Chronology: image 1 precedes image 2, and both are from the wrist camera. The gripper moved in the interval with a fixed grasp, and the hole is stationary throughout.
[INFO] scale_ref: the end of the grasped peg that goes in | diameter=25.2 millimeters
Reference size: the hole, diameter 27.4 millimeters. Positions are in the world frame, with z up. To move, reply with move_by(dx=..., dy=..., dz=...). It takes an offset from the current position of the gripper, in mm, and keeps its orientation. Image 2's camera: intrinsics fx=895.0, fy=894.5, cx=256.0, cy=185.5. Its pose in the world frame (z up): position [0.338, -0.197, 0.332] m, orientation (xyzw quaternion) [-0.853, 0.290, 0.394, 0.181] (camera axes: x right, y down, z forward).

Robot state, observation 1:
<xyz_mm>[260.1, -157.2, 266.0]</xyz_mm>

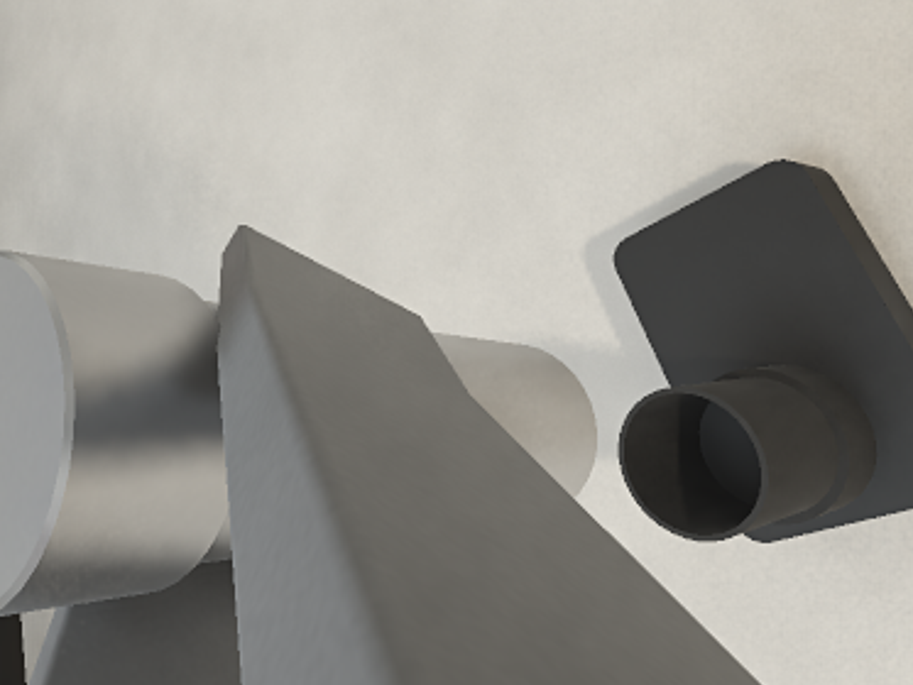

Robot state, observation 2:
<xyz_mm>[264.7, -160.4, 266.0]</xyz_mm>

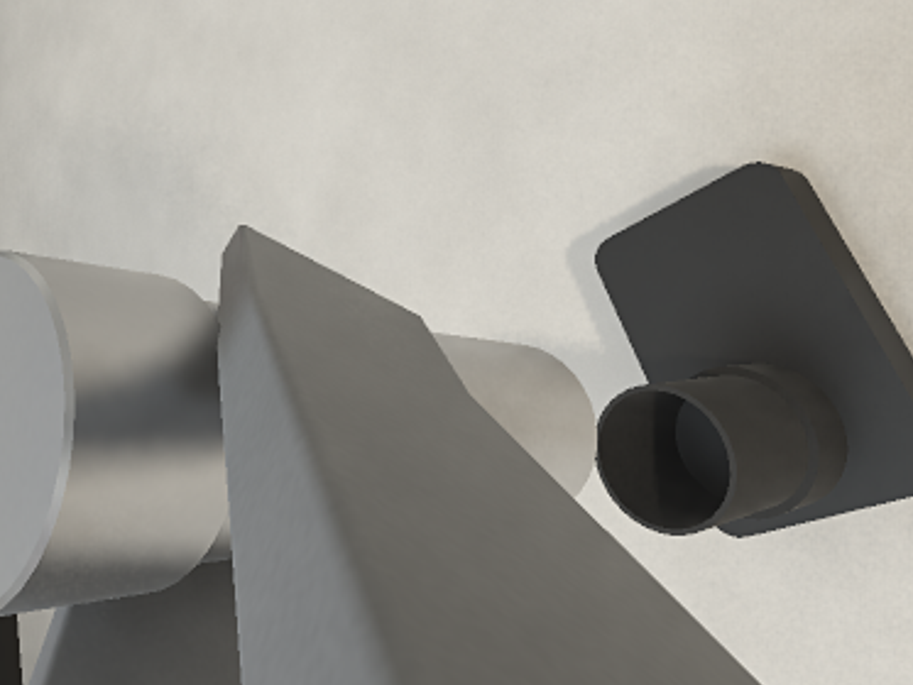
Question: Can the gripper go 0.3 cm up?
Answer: move_by(dx=0.0, dy=0.0, dz=3.0)
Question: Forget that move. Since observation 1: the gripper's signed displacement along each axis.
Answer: [4.6, -3.2, 0.0]
